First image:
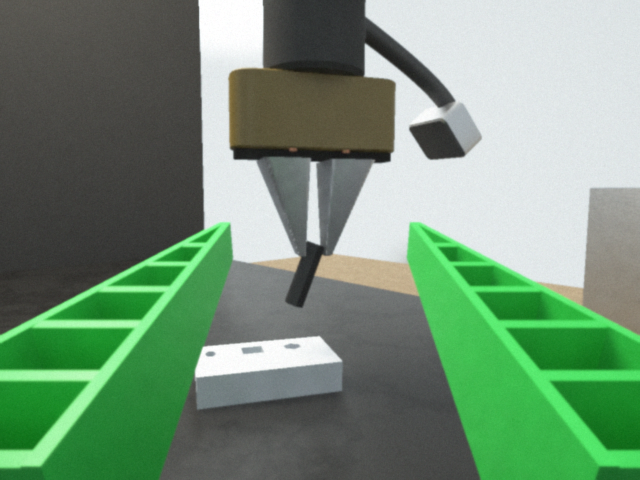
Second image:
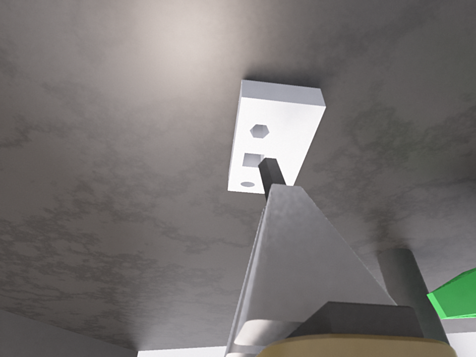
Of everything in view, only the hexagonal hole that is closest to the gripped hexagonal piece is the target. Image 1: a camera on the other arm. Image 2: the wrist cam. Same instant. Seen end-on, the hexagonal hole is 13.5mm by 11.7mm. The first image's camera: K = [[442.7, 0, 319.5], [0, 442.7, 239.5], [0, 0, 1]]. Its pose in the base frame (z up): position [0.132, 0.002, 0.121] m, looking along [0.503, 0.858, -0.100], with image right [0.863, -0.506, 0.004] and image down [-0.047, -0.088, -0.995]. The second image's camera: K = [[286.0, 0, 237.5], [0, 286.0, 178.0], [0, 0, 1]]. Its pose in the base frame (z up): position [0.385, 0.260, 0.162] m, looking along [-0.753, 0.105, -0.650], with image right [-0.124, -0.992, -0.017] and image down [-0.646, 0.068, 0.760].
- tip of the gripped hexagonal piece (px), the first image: [293, 304]
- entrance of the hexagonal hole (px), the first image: [292, 346]
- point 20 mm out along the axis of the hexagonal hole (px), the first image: [292, 317]
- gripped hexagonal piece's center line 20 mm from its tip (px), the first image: [304, 276]
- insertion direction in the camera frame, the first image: [0.00, 0.99, 0.10]
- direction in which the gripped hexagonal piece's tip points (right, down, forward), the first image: [-0.35, 0.94, 0.01]
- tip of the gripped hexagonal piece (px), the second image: [269, 166]
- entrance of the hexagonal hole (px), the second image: [259, 131]
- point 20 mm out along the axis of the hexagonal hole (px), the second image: [260, 153]
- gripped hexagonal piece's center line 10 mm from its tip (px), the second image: [271, 174]
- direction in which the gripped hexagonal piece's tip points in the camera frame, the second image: [-0.05, -0.49, 0.87]
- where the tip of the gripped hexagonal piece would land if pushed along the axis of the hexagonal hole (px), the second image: [266, 132]
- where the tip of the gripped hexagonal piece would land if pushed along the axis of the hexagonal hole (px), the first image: [293, 348]

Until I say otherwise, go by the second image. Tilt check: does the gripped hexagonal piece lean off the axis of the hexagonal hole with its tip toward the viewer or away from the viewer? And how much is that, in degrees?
20 degrees away

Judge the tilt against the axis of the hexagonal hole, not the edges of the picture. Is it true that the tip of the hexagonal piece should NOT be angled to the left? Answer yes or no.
yes

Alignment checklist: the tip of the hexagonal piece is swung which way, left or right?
left

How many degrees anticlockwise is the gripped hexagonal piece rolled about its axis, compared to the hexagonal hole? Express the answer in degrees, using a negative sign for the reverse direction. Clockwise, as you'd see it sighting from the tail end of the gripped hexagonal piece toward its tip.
-1

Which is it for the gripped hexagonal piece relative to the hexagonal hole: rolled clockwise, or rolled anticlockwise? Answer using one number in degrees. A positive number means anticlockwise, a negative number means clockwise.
-1

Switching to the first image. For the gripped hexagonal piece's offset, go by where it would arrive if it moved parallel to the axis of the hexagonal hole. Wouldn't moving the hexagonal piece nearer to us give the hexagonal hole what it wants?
No

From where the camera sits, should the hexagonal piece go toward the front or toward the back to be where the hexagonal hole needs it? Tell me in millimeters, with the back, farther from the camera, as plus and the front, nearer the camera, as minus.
+4.4 mm
